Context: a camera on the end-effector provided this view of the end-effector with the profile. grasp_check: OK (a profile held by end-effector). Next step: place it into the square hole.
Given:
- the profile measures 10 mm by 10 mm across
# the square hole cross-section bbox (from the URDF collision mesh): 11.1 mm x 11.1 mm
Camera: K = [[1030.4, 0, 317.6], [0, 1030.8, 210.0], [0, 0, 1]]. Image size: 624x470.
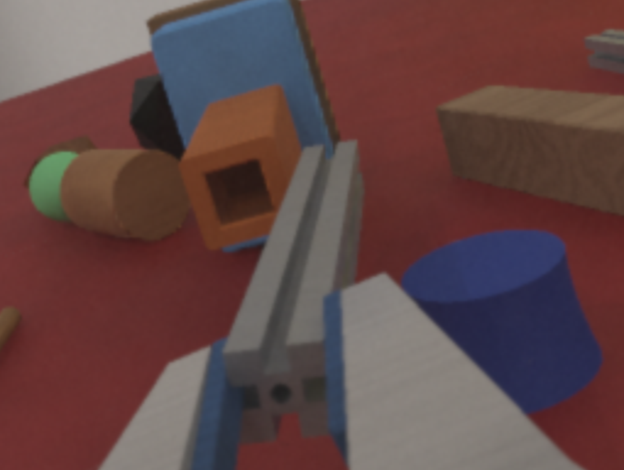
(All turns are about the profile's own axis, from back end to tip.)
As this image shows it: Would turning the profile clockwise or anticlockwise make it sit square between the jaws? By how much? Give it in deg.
anticlockwise, 15°

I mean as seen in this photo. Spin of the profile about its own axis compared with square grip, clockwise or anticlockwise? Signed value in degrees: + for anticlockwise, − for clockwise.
-15

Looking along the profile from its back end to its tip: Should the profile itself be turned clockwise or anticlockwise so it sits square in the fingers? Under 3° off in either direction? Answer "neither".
anticlockwise

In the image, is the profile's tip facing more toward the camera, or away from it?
away
